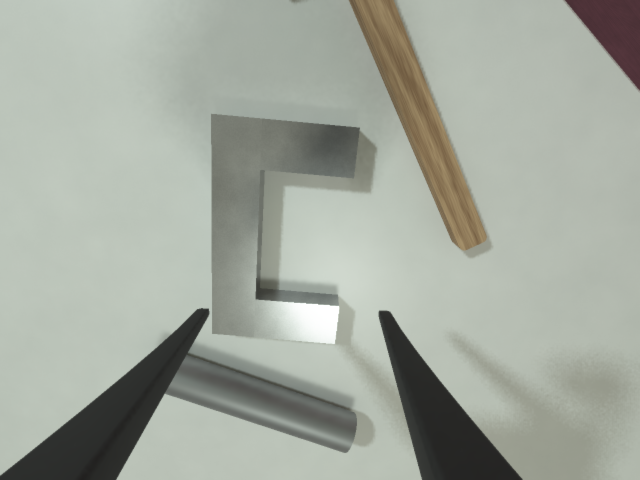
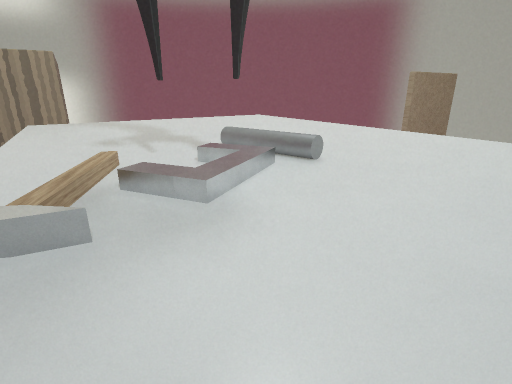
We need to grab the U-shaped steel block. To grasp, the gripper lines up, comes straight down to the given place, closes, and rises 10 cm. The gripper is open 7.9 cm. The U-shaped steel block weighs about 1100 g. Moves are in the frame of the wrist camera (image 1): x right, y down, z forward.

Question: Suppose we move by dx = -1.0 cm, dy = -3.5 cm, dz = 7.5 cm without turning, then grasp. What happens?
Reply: A finger hits the U-shaped steel block on the way in.

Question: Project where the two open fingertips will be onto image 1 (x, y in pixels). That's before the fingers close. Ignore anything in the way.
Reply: (228, 238) and (345, 239)

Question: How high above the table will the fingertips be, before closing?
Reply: 0.9 cm
